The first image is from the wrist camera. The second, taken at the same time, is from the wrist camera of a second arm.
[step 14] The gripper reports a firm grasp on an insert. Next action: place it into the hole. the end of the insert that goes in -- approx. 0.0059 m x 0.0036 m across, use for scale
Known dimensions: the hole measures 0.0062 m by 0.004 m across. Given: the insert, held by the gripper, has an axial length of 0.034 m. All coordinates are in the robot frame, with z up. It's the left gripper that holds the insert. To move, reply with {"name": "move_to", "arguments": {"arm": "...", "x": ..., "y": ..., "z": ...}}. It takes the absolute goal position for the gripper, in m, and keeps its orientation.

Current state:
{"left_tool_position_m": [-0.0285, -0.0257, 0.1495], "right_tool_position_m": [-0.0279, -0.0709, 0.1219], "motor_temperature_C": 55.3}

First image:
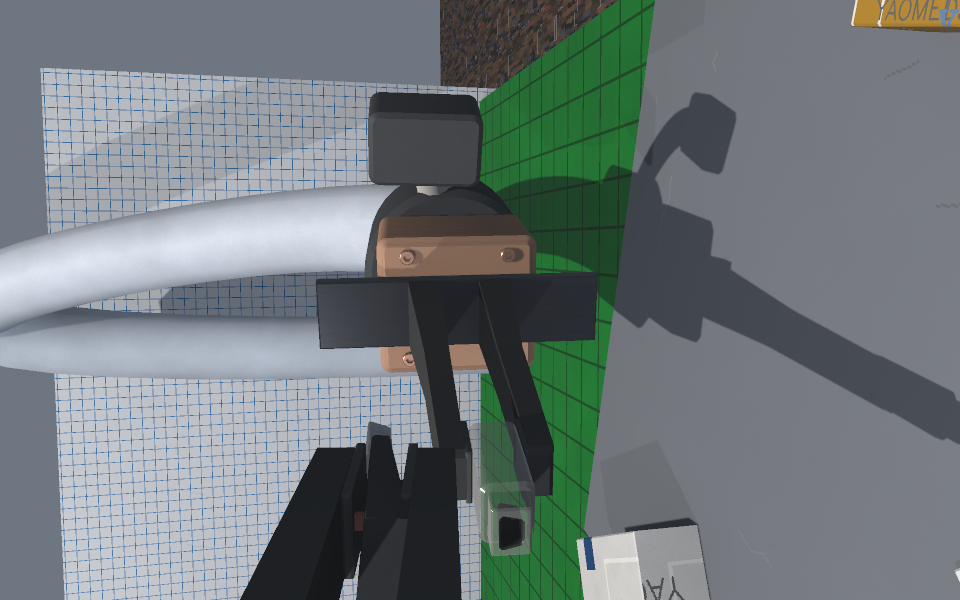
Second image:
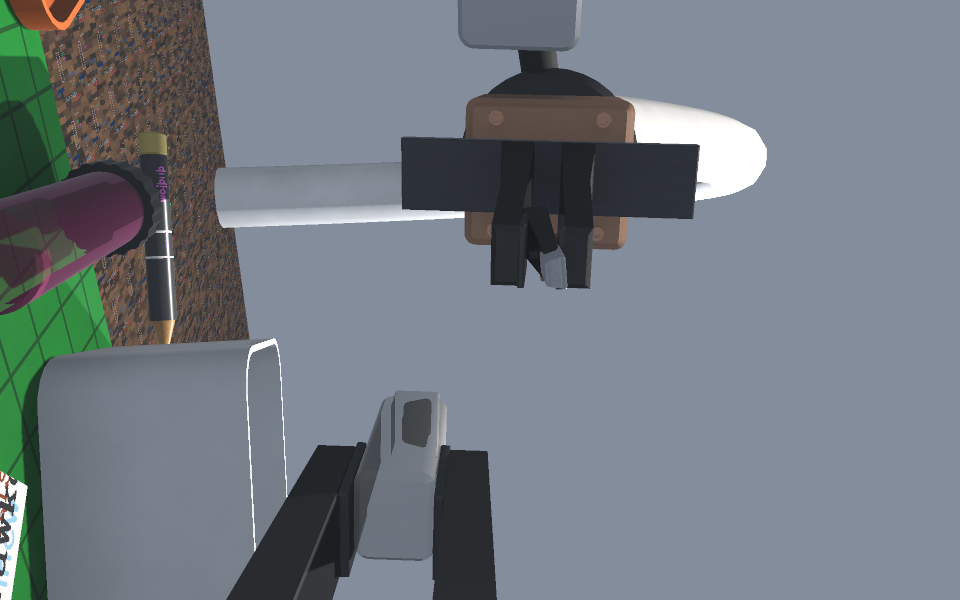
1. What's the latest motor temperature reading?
55.3 C
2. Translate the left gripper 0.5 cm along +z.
{"name": "move_to", "arguments": {"arm": "left", "x": -0.0285, "y": -0.0257, "z": 0.1545}}
